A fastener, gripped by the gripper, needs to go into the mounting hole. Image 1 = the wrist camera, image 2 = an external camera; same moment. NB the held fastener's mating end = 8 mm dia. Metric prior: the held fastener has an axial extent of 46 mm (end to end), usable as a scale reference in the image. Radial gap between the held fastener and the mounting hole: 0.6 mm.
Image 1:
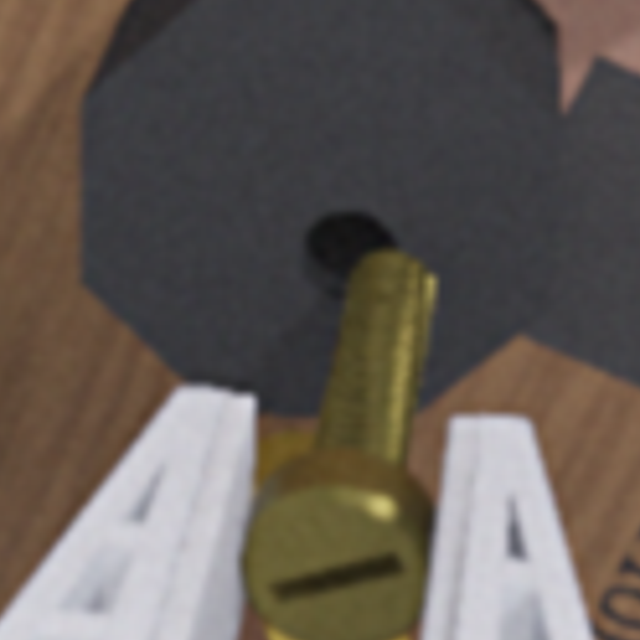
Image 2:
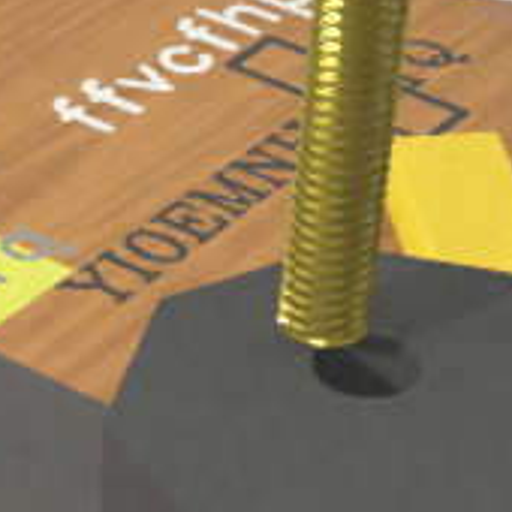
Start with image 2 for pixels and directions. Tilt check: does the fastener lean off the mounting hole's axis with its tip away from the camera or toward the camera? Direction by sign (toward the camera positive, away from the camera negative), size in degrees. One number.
2.6
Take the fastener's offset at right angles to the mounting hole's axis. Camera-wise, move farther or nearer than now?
Nearer
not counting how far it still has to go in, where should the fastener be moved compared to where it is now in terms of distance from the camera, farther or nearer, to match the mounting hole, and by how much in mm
nearer, 2.5 mm
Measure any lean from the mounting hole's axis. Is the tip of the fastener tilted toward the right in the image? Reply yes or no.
no
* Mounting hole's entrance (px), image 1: [349, 255]
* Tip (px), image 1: [392, 286]
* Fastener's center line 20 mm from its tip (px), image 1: [370, 399]
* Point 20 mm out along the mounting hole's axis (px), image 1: [334, 355]
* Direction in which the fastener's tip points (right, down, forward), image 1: [0.08, -0.42, 0.91]
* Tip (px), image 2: [322, 324]
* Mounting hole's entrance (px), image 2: [366, 365]
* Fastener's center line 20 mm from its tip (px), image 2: [348, 116]
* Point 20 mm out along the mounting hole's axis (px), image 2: [380, 162]
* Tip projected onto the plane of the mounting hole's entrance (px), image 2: [321, 344]
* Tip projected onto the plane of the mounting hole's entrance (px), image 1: [393, 276]
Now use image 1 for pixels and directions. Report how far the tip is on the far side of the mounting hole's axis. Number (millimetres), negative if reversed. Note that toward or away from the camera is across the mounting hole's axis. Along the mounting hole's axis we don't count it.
1.5
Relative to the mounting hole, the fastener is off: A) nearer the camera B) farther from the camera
B
